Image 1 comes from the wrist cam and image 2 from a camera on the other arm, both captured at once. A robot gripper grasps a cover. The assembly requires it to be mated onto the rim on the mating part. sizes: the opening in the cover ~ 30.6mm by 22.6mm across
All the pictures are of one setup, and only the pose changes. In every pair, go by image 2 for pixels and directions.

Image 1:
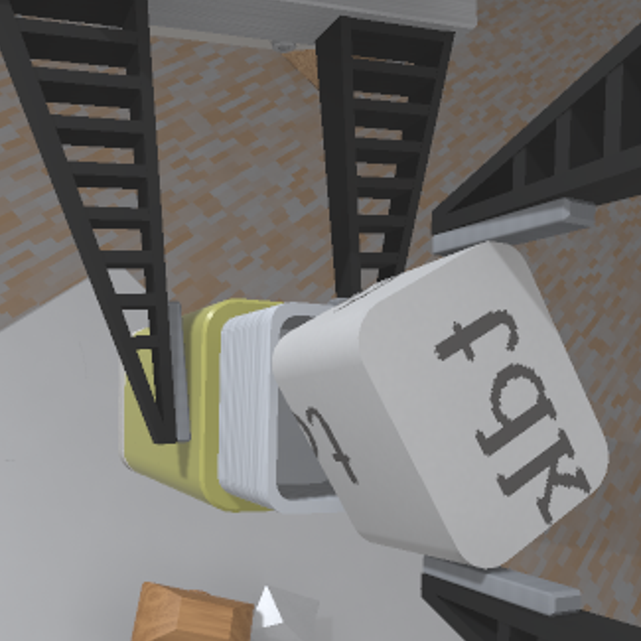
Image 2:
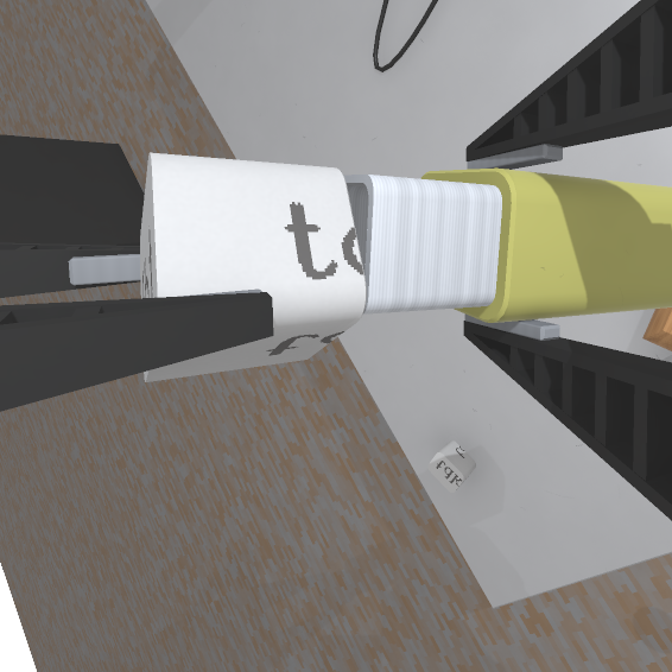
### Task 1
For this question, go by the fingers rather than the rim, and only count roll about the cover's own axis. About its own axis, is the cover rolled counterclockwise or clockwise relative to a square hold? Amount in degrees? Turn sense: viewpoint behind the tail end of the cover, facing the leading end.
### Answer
Counterclockwise, 30°
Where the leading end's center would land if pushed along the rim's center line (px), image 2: [335, 270]
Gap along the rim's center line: 2.9 mm

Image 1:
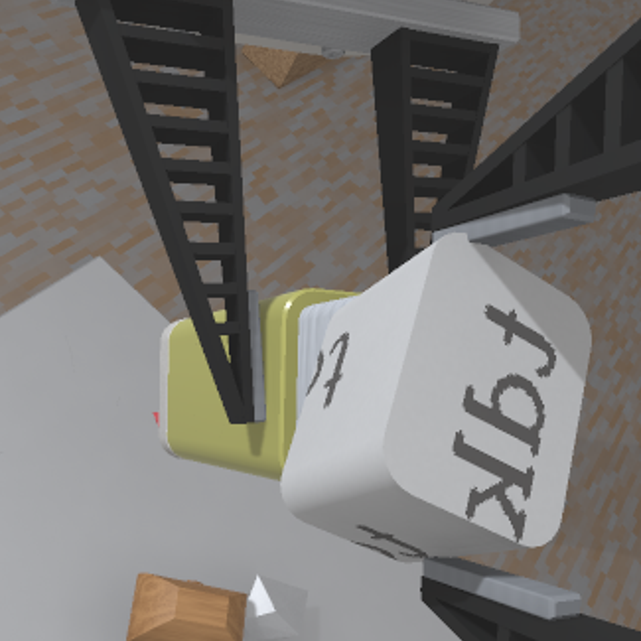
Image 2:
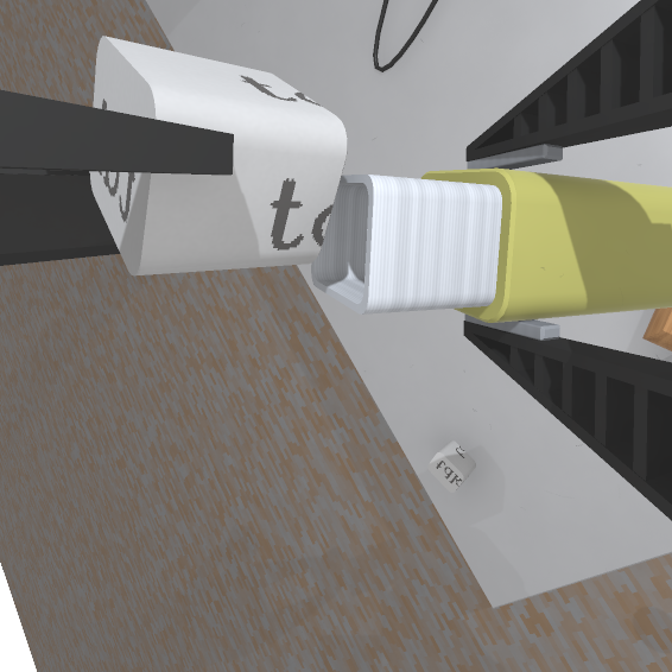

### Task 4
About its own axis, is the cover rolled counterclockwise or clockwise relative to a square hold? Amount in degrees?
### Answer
Clockwise, 24°
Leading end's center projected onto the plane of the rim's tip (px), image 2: [328, 167]
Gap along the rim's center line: 7.4 mm

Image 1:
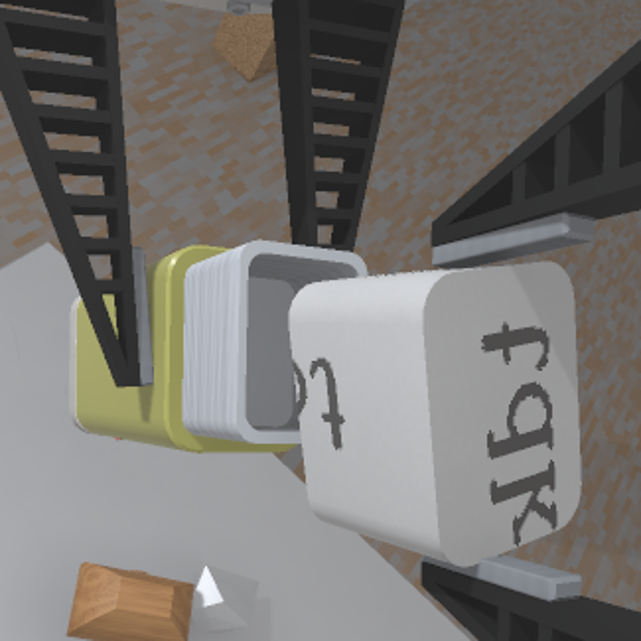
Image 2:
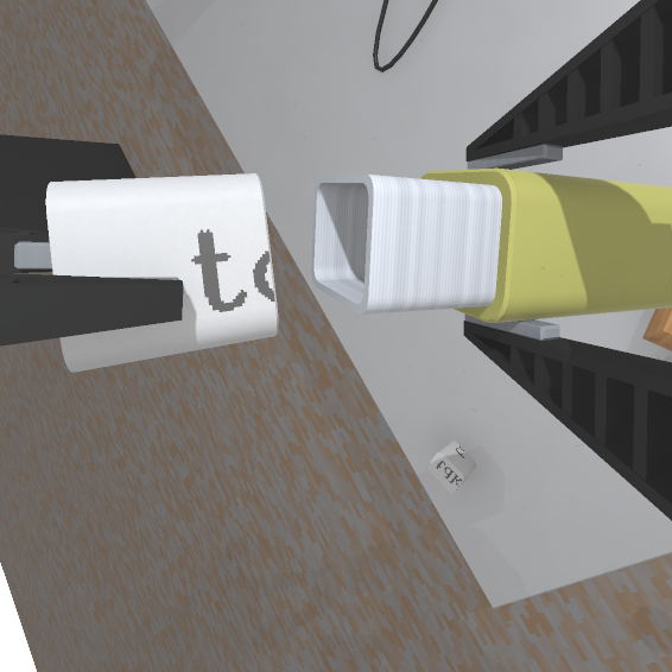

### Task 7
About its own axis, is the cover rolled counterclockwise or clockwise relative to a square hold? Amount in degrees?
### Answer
Counterclockwise, 11°
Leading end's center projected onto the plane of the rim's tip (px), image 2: [323, 258]
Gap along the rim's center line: 11.5 mm

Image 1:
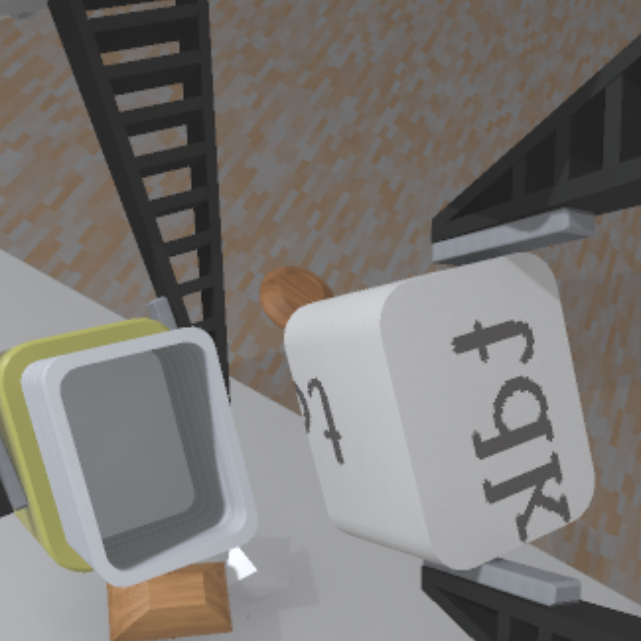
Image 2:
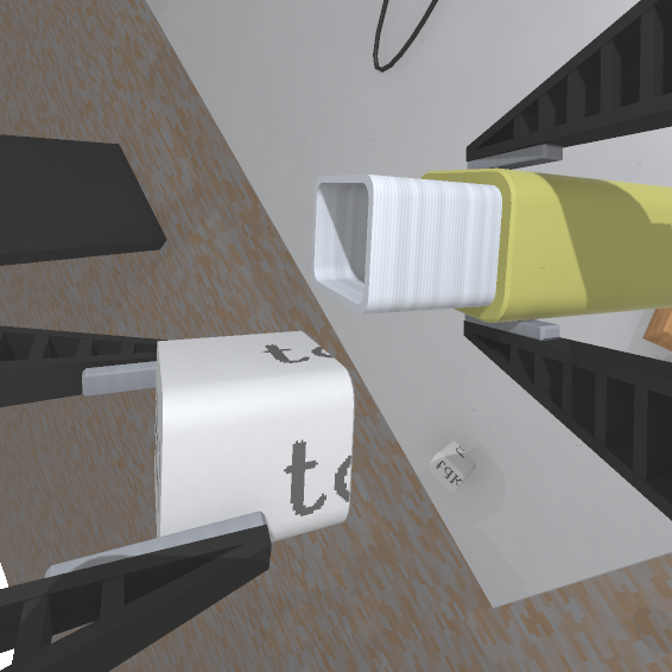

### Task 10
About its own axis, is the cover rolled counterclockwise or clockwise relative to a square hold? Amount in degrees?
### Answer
Counterclockwise, 17°
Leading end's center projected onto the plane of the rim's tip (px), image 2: [325, 413]
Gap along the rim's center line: 1.1 mm

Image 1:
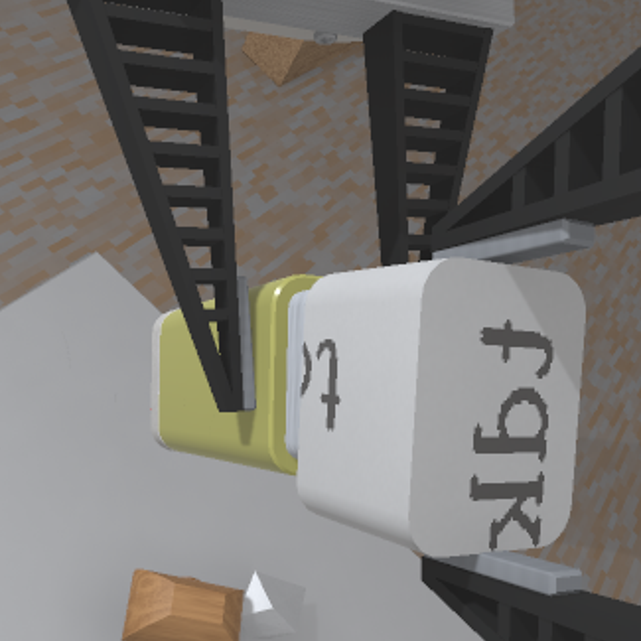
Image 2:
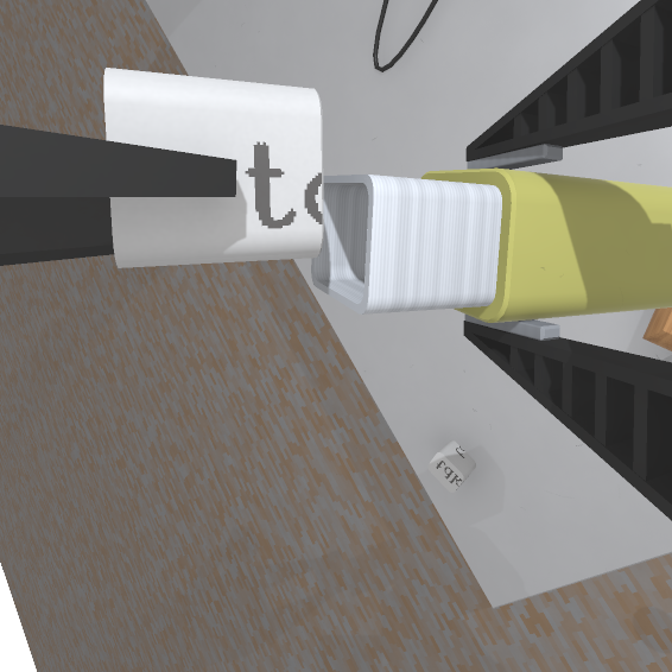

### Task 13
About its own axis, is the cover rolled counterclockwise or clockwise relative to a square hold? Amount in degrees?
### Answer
0°
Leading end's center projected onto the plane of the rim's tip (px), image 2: [333, 178]
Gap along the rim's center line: 6.1 mm

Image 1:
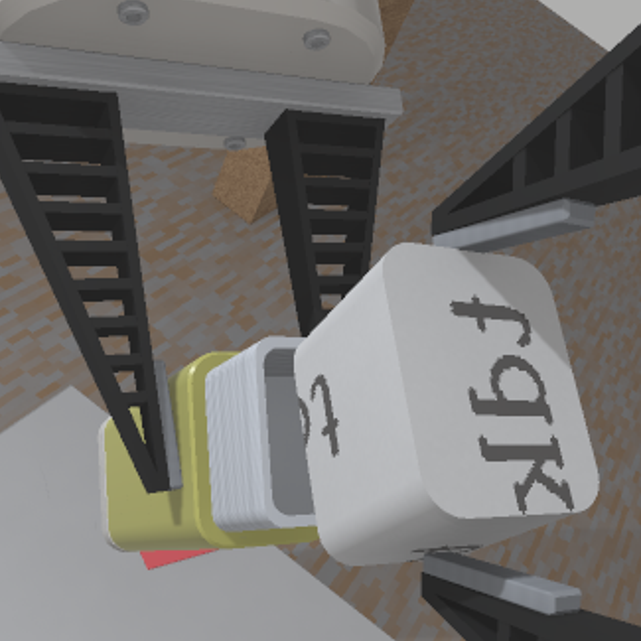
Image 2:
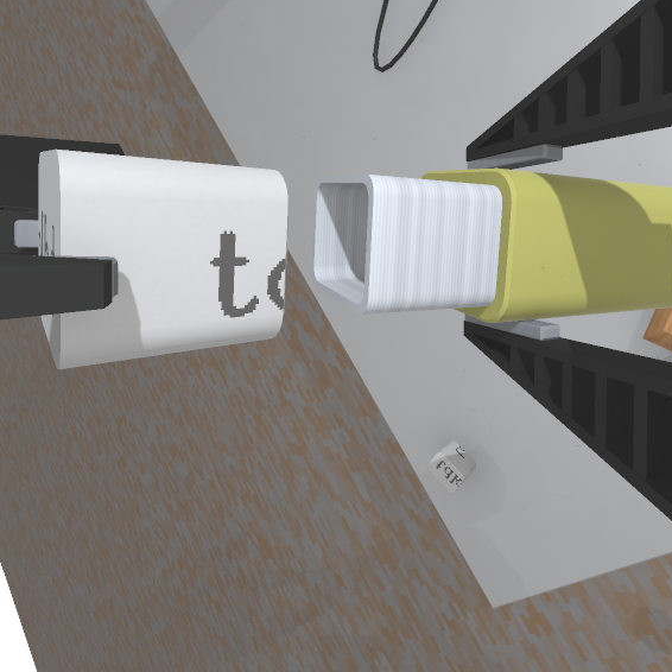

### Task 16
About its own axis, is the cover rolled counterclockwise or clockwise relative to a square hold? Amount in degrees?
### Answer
0°
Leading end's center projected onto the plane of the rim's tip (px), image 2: [328, 245]
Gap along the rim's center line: 14.7 mm
